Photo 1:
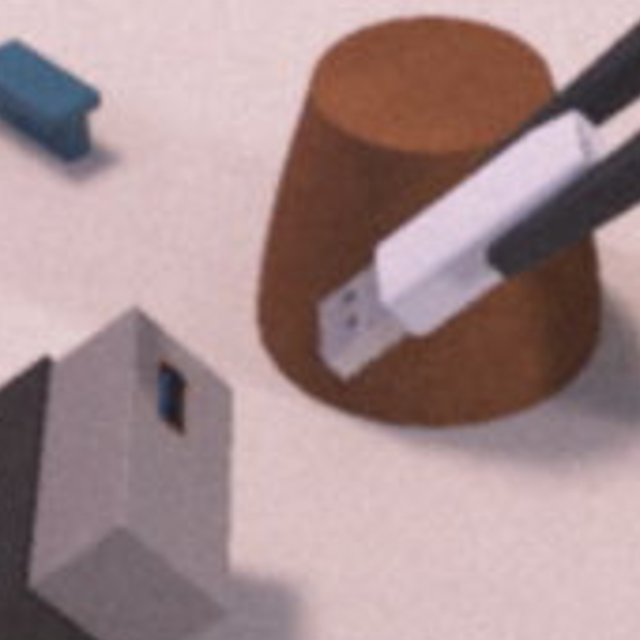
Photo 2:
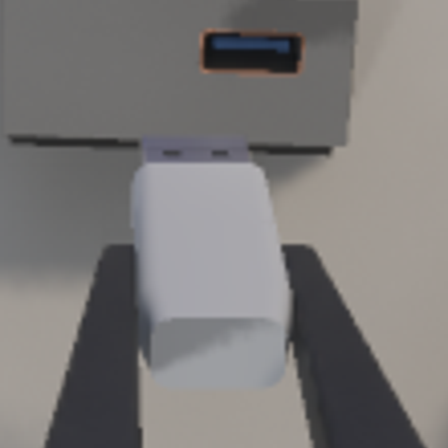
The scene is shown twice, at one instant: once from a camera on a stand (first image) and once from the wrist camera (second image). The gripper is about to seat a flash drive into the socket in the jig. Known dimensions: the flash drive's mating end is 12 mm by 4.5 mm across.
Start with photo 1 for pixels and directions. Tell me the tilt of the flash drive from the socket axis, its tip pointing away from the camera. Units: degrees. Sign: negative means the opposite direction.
-0.9
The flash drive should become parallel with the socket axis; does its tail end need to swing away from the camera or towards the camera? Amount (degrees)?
Towards, 0.9°
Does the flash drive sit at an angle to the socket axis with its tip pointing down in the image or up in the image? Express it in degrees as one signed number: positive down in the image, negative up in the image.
2.1
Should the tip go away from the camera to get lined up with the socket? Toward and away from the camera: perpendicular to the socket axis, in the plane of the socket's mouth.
Yes
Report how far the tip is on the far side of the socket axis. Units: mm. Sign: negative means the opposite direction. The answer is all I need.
-5.4
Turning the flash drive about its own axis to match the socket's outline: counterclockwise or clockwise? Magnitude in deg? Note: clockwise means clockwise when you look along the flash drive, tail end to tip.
Clockwise, 1.4°
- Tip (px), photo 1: (331, 342)
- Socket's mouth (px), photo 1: (172, 396)
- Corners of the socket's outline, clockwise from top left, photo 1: (161, 357), (185, 378), (183, 437), (157, 416)
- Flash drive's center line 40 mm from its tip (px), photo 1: (559, 174)
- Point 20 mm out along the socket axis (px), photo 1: (278, 323)
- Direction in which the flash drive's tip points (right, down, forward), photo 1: [-0.74, 0.57, 0.35]
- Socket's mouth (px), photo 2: (251, 52)
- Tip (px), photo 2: (193, 153)
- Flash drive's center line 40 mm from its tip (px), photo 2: (214, 321)
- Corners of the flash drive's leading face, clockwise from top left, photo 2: (141, 135), (246, 135), (245, 171), (141, 171)
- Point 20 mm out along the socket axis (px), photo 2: (259, 112)
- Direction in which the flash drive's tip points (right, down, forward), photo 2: [0.00, -0.34, 0.94]
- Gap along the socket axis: 27.4 mm
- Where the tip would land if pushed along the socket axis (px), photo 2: (190, 67)
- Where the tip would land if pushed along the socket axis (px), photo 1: (181, 443)
